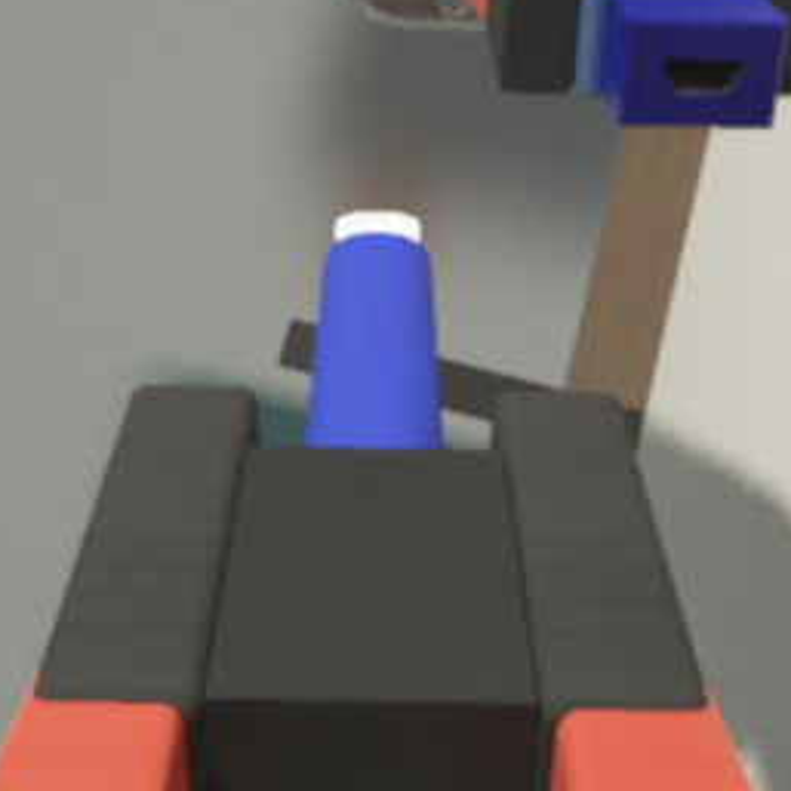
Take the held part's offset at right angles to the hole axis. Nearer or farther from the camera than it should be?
farther
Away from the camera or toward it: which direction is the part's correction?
Toward the camera.
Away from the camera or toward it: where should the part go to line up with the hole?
Toward it
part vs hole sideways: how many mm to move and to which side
31.4 mm, right
